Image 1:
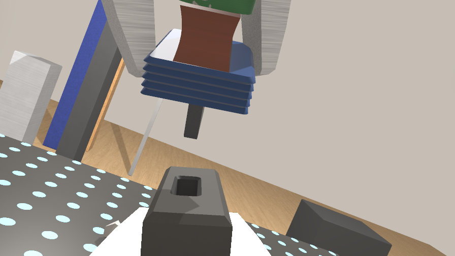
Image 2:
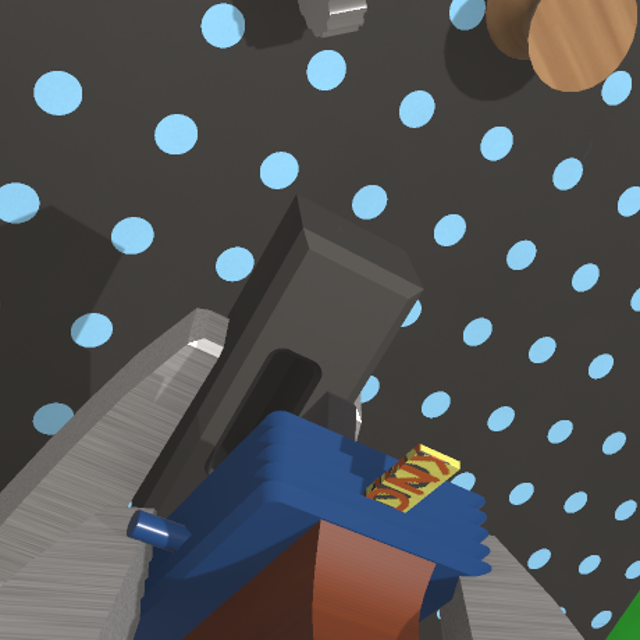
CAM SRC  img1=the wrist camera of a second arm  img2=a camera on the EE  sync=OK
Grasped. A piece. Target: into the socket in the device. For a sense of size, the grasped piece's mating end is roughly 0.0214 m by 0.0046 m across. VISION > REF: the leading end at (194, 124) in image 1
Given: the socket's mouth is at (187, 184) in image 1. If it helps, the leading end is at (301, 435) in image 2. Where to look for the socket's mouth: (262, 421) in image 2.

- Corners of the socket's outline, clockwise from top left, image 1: (177, 175), (198, 177), (198, 195), (173, 194)
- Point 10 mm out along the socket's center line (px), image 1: (189, 155)
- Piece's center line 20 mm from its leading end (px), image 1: (203, 71)
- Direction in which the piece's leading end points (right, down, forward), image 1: [-0.20, 0.87, 0.44]
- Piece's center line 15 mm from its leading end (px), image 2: (294, 525)
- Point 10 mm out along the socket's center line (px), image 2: (263, 452)
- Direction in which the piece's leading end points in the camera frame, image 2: [-0.03, -0.68, 0.73]
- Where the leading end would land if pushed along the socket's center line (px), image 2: (294, 375)
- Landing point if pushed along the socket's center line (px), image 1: (189, 178)

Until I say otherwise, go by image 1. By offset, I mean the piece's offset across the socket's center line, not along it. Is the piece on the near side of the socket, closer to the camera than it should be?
No

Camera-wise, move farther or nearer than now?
Nearer

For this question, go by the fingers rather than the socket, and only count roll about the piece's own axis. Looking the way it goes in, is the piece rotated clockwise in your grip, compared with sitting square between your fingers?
Yes

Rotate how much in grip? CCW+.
+29°

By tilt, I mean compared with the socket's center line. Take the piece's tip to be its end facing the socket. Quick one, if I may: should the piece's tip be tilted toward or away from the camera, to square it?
Toward

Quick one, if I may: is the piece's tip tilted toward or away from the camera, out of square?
Away

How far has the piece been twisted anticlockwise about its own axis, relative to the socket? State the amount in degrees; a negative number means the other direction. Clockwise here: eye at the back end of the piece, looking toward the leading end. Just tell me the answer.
-4

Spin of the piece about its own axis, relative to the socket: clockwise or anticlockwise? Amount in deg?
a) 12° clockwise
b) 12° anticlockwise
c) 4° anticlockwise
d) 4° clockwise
d

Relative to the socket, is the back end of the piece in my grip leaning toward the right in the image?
Yes

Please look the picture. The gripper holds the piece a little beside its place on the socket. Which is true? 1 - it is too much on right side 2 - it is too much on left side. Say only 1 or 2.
1

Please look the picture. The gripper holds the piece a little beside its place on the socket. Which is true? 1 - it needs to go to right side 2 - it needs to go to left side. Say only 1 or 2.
2

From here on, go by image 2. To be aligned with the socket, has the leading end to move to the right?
No

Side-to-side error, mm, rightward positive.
5.6 mm
